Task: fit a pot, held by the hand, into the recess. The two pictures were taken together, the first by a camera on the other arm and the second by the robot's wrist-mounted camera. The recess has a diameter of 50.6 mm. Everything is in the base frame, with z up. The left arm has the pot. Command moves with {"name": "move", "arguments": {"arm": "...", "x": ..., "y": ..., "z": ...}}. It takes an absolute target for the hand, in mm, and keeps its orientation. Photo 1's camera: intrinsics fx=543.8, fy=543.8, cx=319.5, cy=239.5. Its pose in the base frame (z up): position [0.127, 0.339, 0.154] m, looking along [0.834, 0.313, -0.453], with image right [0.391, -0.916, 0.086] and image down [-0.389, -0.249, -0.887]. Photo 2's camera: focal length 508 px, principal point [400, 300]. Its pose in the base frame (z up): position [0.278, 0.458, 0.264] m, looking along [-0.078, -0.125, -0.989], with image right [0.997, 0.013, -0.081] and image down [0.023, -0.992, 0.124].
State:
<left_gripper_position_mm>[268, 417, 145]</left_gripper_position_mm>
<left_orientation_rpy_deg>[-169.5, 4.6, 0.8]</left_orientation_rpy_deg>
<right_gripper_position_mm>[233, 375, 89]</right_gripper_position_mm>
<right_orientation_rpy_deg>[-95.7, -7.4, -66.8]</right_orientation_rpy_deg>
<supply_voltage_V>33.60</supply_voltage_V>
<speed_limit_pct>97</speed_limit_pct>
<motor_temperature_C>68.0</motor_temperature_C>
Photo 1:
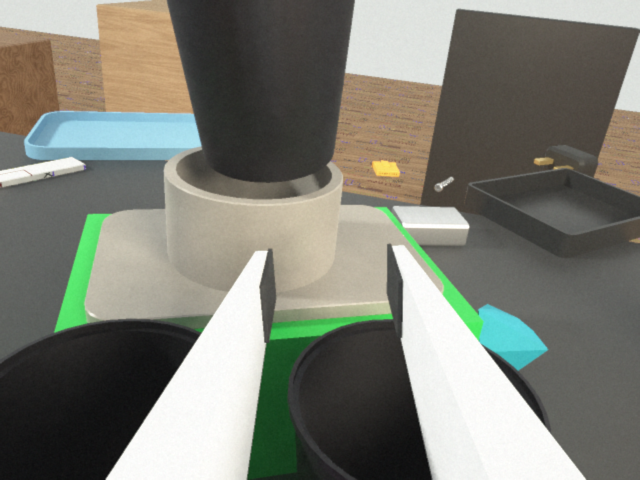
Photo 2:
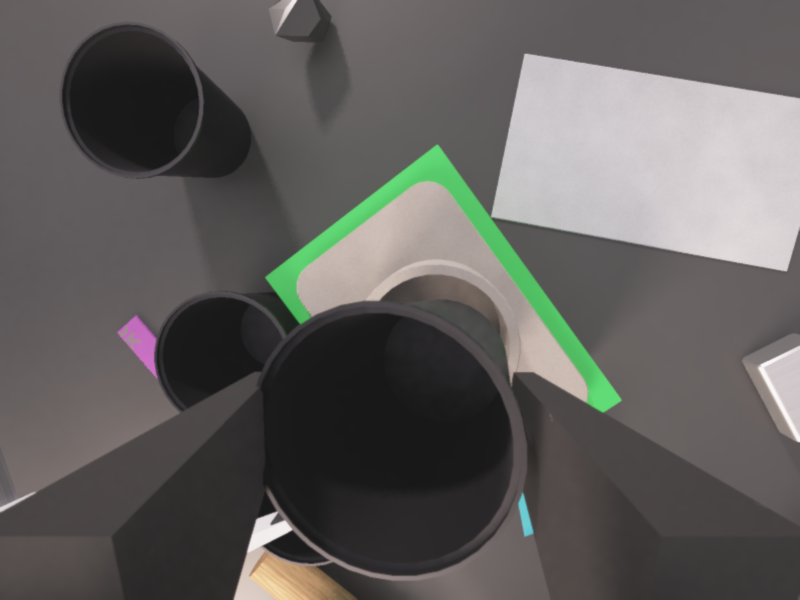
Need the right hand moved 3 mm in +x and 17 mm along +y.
{"name": "move", "arguments": {"arm": "right", "x": 236, "y": 392, "z": 89}}

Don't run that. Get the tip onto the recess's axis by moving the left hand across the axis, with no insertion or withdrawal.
{"name": "move", "arguments": {"arm": "left", "x": 265, "y": 420, "z": 145}}
